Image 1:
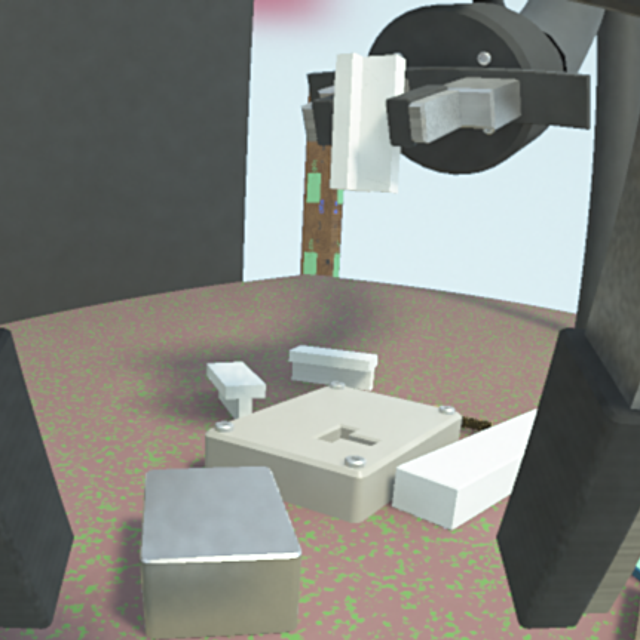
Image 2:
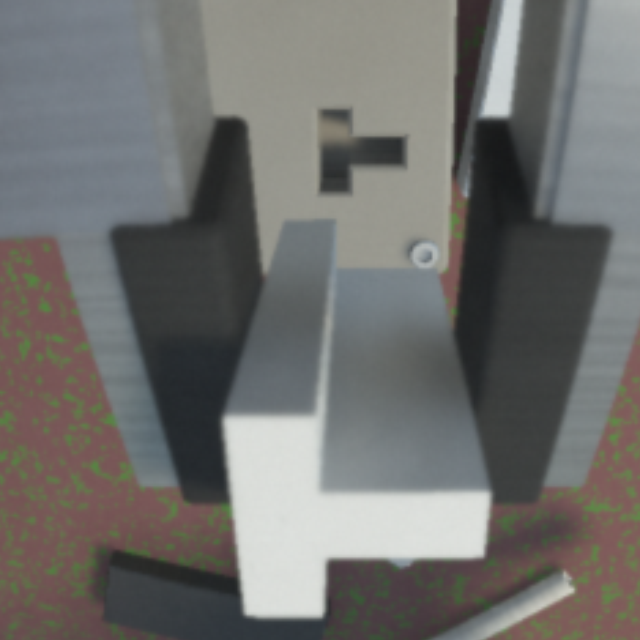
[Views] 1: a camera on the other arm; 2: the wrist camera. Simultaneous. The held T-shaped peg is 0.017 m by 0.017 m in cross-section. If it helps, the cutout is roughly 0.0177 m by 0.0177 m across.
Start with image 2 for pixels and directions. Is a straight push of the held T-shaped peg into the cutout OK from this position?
Yes. It's lined up and straight, so slide it straight in.
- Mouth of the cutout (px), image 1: (351, 436)
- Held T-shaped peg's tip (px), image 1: (368, 191)
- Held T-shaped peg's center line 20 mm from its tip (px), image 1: (371, 128)
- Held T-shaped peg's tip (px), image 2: (361, 291)
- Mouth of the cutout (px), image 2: (360, 152)
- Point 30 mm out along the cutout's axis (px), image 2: (360, 185)
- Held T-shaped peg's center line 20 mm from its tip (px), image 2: (361, 370)
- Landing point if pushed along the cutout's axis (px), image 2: (361, 152)
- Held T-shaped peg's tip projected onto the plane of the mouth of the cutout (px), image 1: (351, 436)
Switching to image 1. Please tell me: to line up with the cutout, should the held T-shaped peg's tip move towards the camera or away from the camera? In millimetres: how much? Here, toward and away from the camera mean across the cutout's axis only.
0.1 mm away
